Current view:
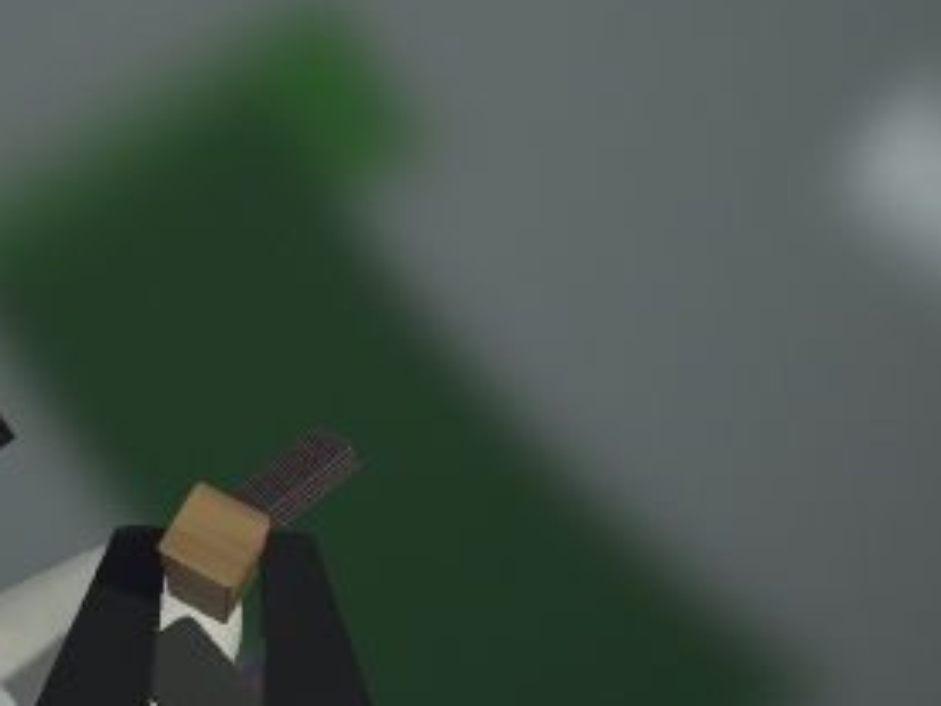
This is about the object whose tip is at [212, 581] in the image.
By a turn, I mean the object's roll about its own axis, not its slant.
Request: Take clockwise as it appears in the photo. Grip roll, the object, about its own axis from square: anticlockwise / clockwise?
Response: clockwise
